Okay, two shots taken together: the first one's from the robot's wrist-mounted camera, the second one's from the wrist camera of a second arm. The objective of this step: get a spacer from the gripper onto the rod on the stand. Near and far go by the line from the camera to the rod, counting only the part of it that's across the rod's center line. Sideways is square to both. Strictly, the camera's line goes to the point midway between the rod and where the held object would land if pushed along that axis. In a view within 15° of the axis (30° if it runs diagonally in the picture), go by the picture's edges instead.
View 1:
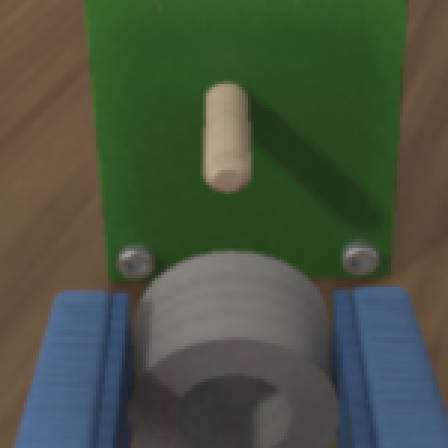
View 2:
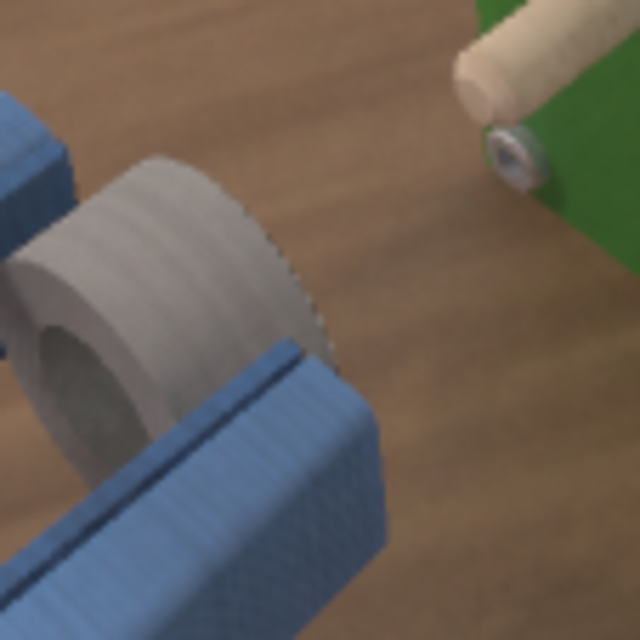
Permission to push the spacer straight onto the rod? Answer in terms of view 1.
Yes. It's lined up and straight, so guide it straight on.
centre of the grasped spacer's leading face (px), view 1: [231, 323]
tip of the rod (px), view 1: [228, 180]
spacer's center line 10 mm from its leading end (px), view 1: [233, 398]
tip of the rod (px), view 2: [474, 100]
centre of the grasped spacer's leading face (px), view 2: [234, 298]
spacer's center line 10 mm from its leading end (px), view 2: [121, 386]
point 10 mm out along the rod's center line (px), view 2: [373, 179]
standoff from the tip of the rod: 23 mm
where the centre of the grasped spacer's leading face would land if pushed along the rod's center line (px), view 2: [476, 108]
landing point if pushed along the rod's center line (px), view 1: [229, 184]
